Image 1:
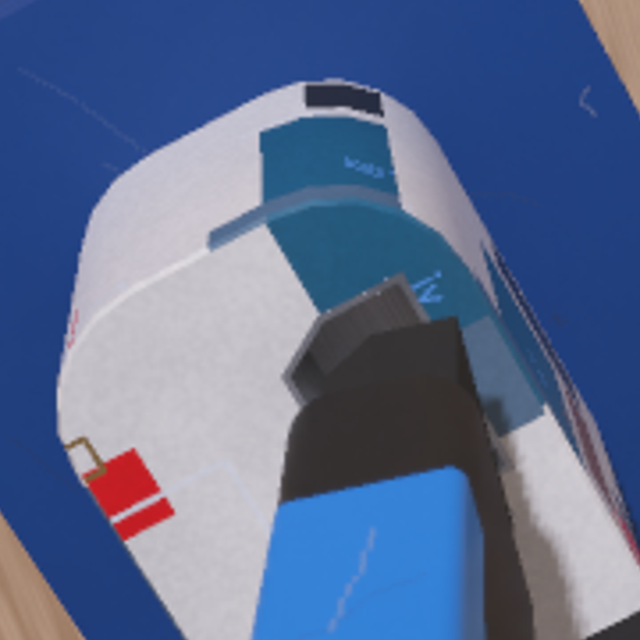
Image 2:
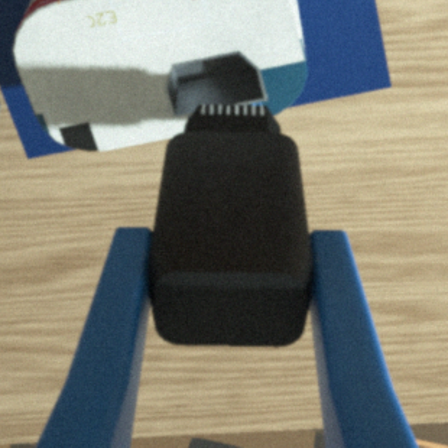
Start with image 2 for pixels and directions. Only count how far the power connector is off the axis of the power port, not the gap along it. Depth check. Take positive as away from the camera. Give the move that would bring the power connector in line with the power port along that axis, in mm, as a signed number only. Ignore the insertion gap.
-2.0
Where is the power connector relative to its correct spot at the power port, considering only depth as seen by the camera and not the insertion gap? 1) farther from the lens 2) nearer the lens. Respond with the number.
1
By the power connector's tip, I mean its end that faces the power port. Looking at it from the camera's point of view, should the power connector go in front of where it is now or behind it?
front
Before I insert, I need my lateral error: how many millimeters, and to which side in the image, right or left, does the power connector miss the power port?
3.9 mm, right
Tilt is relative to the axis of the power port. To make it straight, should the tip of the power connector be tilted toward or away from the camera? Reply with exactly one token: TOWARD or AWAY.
TOWARD
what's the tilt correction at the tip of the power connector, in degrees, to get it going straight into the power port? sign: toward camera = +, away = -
+6°
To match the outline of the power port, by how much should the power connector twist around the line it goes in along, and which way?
Anticlockwise, 14°.
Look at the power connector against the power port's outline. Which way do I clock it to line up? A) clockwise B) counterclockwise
B
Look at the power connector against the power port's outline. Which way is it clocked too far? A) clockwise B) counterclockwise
A
